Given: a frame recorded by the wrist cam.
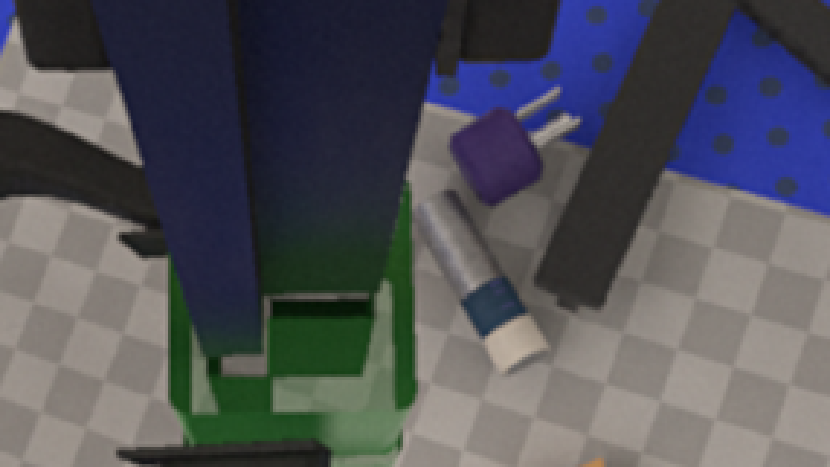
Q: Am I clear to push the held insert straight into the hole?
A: Yes. It's lined up and straight, so push it straight in.
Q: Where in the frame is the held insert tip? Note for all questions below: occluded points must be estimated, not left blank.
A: [290, 270]
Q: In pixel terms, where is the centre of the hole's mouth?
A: [290, 290]
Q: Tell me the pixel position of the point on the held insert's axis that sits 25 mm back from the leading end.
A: [289, 213]
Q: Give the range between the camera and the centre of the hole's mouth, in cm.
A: 20.2 cm
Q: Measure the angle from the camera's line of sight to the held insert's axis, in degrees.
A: 15.6
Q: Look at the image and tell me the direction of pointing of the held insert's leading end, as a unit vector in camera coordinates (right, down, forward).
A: [0.03, 0.19, 0.98]
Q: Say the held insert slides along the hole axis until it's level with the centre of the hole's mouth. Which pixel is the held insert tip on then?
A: [290, 290]
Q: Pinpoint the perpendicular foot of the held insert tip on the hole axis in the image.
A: [290, 270]
